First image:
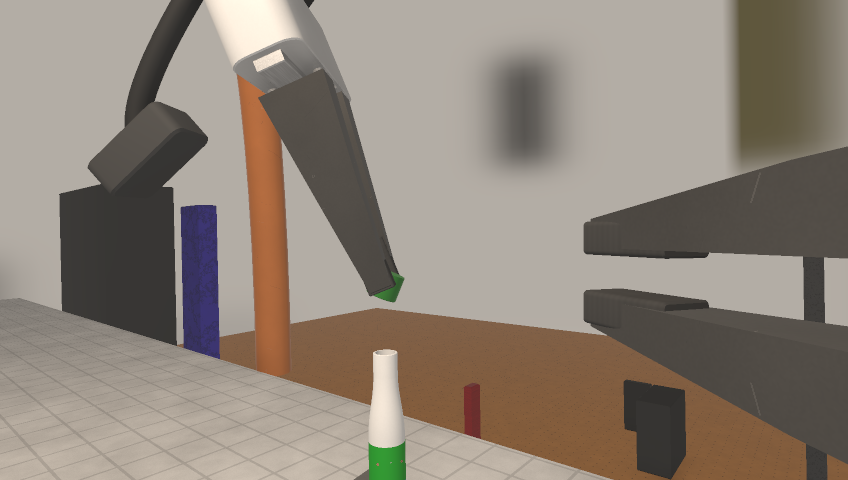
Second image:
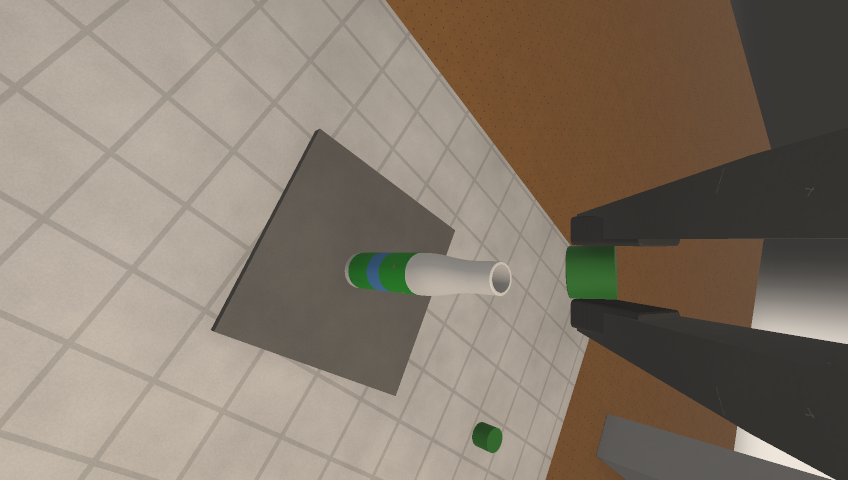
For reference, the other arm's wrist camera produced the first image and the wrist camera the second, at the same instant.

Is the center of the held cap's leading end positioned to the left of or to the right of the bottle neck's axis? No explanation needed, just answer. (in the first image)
Left
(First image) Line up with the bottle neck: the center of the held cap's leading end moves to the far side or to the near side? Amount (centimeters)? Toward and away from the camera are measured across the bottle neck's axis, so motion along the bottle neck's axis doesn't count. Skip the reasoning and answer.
0.40 cm to the near side
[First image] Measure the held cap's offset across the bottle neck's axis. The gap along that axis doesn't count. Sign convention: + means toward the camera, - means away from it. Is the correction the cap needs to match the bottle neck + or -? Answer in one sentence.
The correction is +.
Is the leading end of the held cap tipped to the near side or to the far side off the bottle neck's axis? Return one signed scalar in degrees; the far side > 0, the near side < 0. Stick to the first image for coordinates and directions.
+2
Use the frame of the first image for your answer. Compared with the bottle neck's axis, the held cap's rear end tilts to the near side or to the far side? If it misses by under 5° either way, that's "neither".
neither
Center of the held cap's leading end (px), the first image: [380, 296]
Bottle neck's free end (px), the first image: [385, 352]
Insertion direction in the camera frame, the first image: [0.02, 1.00, 0.00]
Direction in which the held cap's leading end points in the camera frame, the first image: [-0.37, 0.93, 0.01]
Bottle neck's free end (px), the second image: [501, 278]
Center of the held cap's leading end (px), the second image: [569, 272]
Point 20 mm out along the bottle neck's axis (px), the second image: [545, 281]
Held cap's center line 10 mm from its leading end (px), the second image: [601, 272]
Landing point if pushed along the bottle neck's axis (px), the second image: [497, 269]
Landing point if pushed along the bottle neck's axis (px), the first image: [381, 350]
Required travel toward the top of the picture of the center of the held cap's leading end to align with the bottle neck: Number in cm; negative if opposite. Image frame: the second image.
-0.35
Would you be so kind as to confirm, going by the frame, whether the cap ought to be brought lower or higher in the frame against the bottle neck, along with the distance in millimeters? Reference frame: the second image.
Lower, 3.5 mm
